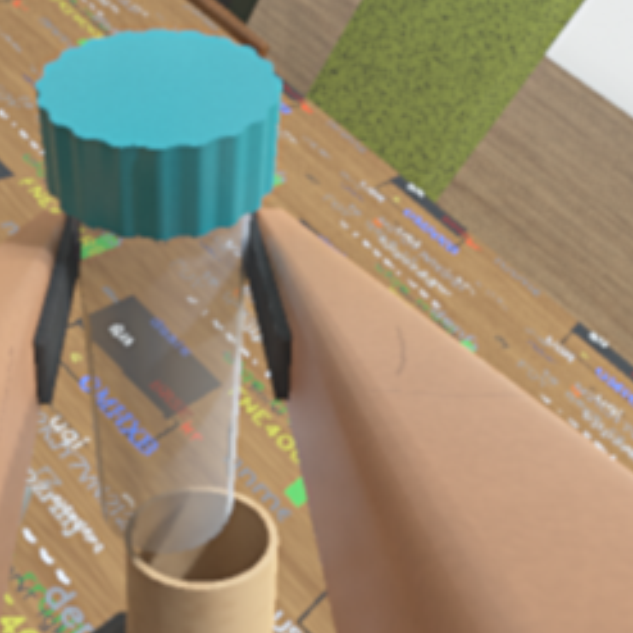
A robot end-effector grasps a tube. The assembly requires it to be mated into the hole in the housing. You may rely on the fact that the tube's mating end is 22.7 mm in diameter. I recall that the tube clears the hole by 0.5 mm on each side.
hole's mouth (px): (200, 533)
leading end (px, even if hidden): (166, 497)
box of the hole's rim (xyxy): [131, 490, 269, 583]
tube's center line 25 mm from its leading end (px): (164, 399)
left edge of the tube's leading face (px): (106, 497)
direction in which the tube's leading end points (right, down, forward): [0.01, 0.77, 0.64]
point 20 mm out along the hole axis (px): (201, 434)
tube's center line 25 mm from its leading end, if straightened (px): (164, 370)
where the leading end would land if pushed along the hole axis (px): (166, 521)

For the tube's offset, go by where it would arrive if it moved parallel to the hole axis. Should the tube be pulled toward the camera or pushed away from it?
pulled

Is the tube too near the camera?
No

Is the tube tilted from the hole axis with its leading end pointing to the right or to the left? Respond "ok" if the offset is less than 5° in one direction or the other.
ok

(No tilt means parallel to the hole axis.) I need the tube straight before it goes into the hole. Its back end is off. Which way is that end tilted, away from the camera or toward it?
Toward the camera.

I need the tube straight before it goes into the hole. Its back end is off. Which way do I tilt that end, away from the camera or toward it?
Away from the camera.
